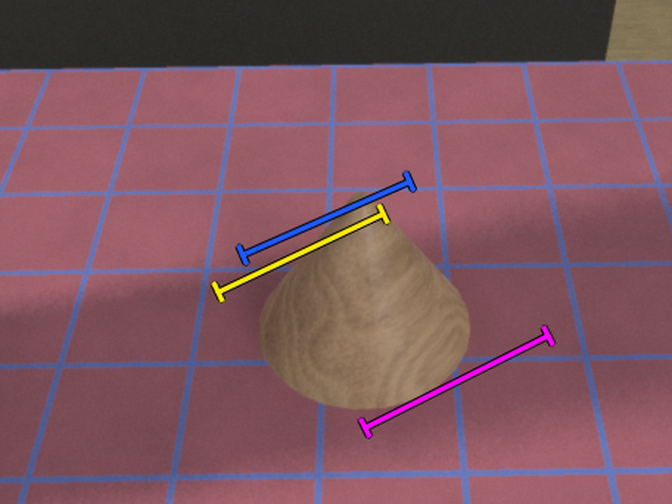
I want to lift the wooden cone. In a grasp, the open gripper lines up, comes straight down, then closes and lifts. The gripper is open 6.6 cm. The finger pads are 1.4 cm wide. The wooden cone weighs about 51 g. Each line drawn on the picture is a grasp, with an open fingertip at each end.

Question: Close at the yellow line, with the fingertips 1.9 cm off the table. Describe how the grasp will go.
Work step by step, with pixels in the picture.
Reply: Open fingertips: (218, 292) and (383, 214)
Way in: clear.
The fingers overlap it by 1.2 cm from their tips.
They meet a corner or a slope.
That's too steep for friction to hold.
Answer: It slips out as the fingers close.
